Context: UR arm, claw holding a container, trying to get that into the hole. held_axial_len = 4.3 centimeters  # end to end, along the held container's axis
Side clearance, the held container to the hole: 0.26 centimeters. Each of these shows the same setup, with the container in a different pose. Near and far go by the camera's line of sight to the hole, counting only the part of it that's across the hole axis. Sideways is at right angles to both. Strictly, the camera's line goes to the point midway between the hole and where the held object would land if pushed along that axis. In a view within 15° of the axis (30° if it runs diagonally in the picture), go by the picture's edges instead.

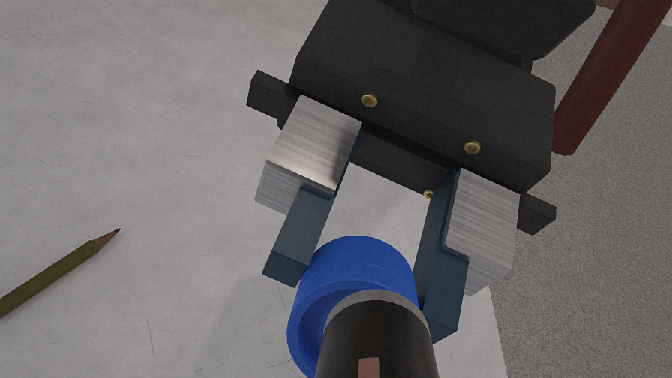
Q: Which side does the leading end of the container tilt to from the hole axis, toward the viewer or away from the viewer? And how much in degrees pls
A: away, 4 deg

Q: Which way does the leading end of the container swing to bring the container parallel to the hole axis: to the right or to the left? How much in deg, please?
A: 0 deg
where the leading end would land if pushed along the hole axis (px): [375, 304]

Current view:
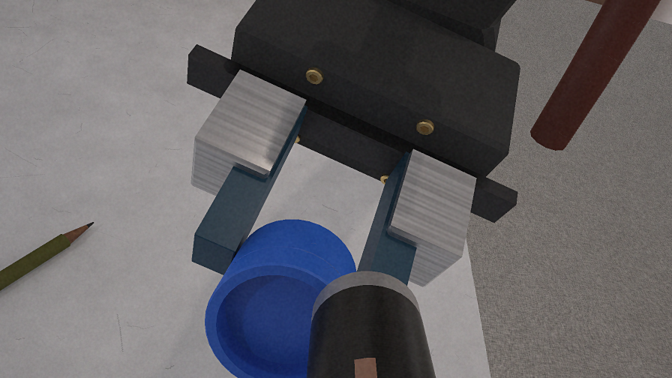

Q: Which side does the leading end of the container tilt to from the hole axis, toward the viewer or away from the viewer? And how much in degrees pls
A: toward, 5 deg

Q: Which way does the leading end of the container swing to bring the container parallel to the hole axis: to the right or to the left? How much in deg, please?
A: right, 4 deg
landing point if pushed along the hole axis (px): [365, 306]

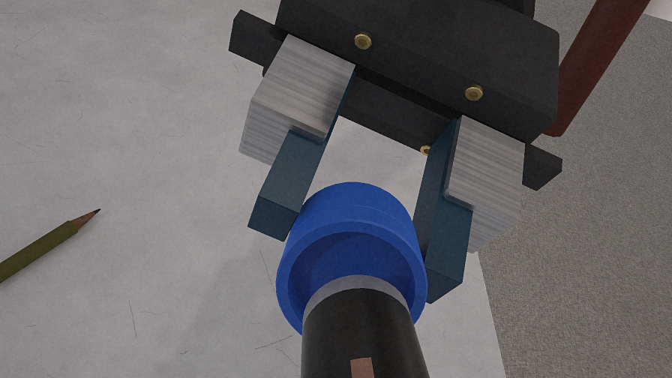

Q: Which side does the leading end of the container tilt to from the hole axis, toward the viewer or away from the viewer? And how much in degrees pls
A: toward, 3 deg

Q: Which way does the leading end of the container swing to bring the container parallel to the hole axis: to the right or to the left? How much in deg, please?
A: right, 5 deg
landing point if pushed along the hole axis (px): [355, 303]

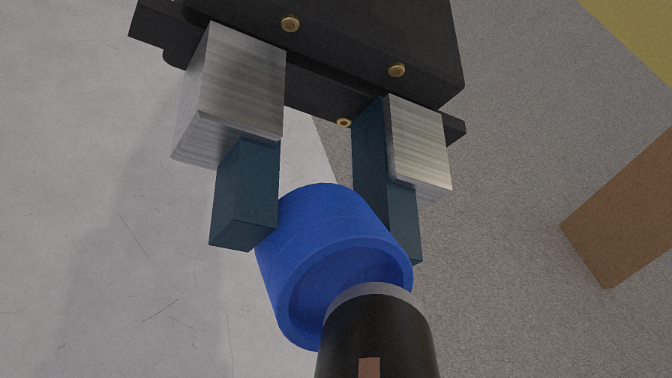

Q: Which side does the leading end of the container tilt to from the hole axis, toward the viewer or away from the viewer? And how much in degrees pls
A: away, 20 deg

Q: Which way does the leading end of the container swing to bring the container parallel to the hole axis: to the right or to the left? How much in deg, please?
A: left, 16 deg
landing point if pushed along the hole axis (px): [360, 295]

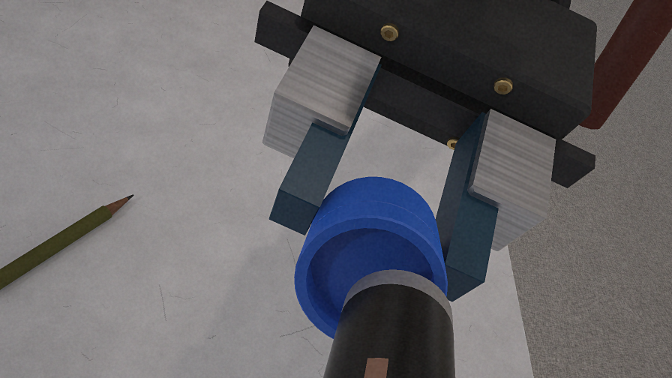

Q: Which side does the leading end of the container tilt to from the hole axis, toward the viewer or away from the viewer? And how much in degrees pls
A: toward, 5 deg

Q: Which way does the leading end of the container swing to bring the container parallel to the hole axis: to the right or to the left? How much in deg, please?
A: left, 4 deg
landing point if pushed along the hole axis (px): [397, 297]

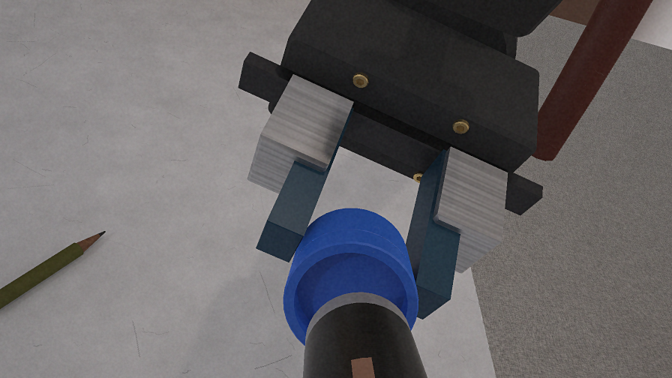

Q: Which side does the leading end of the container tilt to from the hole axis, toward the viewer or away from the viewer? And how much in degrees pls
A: away, 3 deg

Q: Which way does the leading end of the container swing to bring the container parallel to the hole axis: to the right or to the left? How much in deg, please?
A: right, 4 deg
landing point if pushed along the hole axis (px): [357, 300]

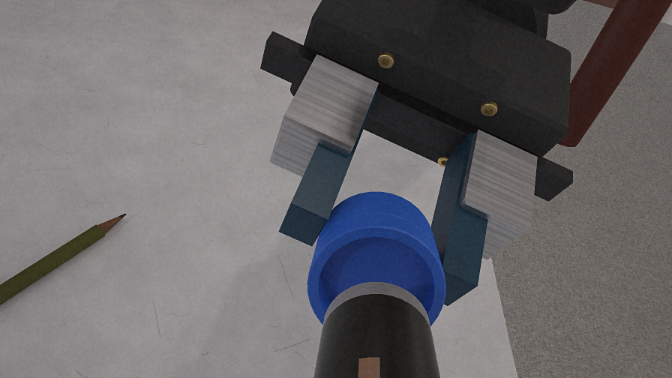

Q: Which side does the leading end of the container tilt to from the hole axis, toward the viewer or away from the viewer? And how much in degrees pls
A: 0 deg

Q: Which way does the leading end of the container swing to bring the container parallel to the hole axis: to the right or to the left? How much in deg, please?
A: 0 deg
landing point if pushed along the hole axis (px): [375, 290]

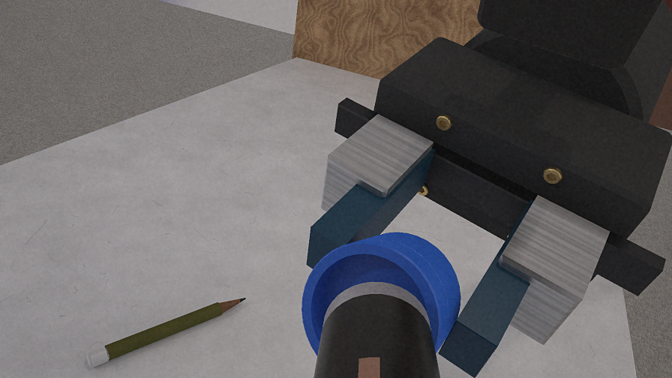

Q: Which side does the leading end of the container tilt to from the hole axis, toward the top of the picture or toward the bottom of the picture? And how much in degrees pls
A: up, 17 deg

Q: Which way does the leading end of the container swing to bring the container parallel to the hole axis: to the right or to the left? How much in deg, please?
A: right, 18 deg
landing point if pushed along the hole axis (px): [383, 318]
